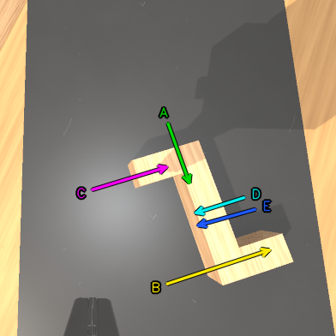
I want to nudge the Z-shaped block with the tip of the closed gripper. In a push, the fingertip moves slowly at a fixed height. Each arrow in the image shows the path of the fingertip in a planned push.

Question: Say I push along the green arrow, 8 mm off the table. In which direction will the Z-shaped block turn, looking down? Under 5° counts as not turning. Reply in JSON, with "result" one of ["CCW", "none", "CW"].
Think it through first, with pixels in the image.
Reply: The push goes from (168, 123) to (189, 182).
In the image, it goes mostly down.
The center of mass is at (203, 209).
The push's line passes through the center of mass.
Pushing down, through the center of mass, slides it with almost no turn.
Answer: {"result": "none"}
